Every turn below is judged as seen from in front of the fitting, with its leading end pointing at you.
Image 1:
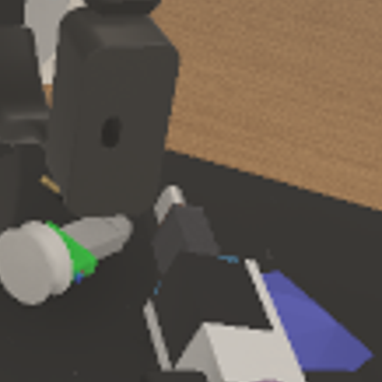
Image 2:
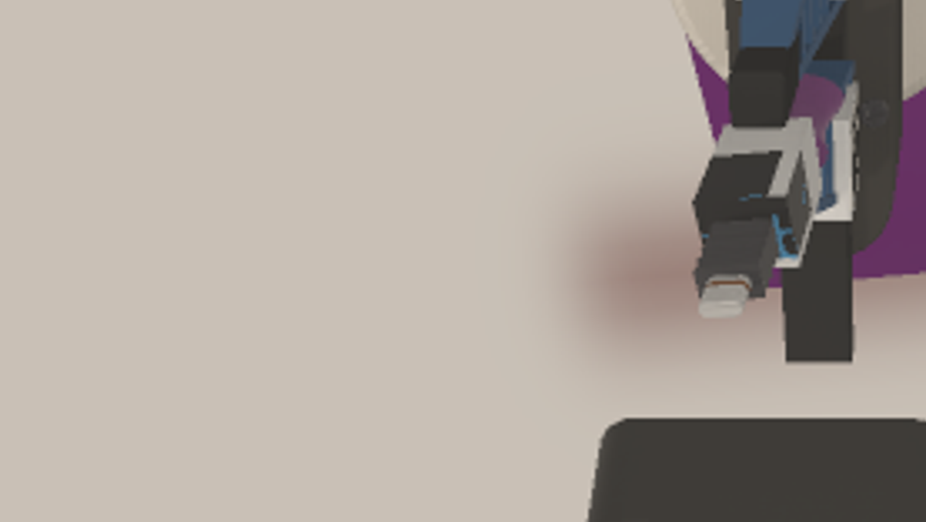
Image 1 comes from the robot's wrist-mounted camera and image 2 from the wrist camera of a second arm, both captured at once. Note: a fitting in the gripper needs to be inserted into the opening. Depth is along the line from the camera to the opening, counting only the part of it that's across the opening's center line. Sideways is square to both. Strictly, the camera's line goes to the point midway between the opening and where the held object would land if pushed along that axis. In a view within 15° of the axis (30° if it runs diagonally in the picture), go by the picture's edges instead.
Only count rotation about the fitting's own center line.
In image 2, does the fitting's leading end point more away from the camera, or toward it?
Toward
